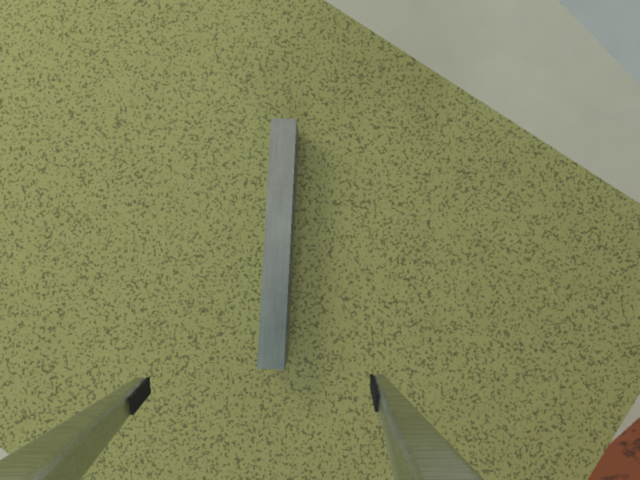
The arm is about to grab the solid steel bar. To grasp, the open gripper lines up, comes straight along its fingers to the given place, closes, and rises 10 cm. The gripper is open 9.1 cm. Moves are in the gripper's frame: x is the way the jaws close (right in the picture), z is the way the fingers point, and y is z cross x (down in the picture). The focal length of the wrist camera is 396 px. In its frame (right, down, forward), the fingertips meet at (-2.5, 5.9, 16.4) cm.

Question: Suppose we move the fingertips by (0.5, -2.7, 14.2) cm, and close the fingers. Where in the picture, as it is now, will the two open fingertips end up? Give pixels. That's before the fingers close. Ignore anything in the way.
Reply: (235, 255) and (355, 253)

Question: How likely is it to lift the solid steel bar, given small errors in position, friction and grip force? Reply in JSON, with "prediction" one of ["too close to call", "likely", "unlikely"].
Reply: {"prediction": "likely"}
